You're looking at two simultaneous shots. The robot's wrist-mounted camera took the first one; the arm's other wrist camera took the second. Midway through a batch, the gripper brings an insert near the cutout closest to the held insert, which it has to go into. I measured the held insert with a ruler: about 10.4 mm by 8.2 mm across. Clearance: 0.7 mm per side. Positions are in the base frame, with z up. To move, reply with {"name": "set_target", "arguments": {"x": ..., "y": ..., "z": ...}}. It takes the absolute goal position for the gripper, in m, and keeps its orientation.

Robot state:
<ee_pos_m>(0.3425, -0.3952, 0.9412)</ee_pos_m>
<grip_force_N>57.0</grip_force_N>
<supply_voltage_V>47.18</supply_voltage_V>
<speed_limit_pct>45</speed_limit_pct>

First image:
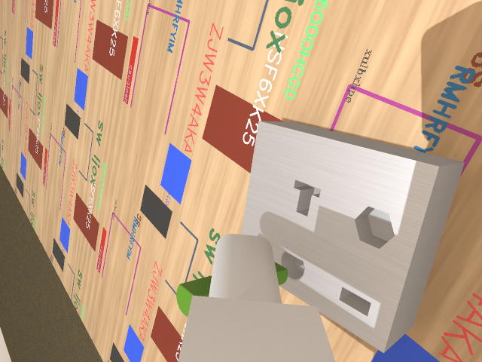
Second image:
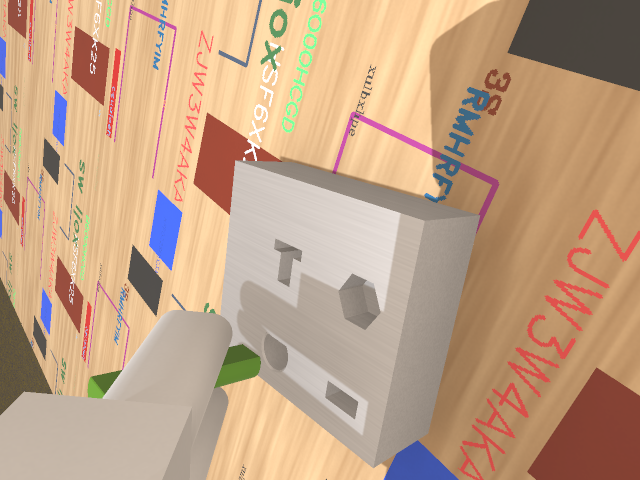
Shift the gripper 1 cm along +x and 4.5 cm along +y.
{"name": "set_target", "arguments": {"x": 0.3525, "y": -0.3502, "z": 0.9412}}

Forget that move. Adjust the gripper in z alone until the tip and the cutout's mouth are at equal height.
{"name": "set_target", "arguments": {"x": 0.3425, "y": -0.3952, "z": 0.9317}}
